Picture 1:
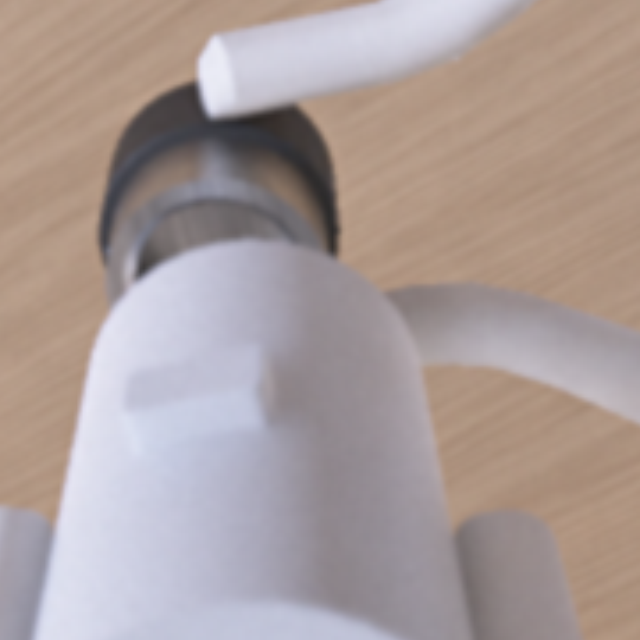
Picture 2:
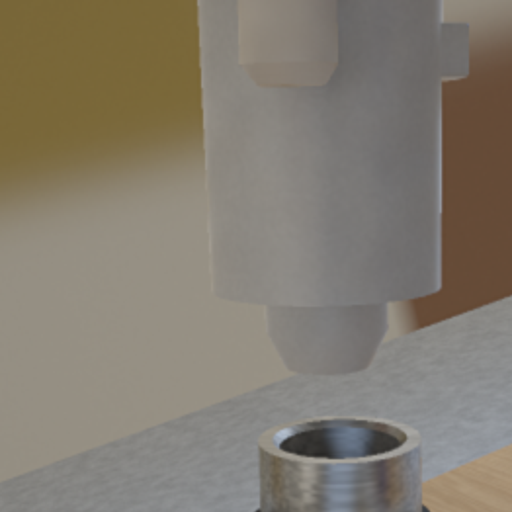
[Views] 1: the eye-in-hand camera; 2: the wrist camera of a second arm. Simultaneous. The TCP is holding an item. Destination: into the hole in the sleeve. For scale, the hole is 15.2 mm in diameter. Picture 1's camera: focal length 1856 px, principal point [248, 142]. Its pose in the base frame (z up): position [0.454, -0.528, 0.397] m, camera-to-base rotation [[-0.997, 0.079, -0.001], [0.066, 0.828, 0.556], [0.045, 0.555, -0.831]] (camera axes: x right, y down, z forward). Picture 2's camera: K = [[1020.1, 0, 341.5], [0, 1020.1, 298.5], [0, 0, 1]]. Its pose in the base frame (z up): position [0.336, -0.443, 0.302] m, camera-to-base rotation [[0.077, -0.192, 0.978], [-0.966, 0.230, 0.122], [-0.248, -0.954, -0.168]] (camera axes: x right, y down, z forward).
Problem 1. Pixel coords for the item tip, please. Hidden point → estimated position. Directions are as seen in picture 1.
[255, 340]

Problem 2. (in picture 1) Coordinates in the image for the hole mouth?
[216, 283]

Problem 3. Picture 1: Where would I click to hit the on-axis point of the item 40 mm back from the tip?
[254, 615]

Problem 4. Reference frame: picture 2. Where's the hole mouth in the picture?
[339, 437]

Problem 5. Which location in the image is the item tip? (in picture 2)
[327, 365]

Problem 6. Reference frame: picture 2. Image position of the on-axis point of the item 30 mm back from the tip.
[322, 112]

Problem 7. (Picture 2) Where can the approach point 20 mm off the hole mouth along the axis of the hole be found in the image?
[336, 280]

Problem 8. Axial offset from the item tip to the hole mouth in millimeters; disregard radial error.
10.1 mm

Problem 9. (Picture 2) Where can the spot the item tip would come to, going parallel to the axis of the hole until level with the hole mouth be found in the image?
[329, 446]

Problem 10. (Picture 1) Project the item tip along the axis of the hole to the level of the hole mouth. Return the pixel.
[255, 290]

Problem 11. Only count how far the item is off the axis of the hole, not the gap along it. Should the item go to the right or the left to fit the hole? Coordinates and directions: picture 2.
It should go to the right.

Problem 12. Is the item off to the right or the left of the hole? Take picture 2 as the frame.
It's off to the left.

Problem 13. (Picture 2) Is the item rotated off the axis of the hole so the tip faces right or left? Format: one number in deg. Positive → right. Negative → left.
0

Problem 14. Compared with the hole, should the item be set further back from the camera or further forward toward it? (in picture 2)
Further back

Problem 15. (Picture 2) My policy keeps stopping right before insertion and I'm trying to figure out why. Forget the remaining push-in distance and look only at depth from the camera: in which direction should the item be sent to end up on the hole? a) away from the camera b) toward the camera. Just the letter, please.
a
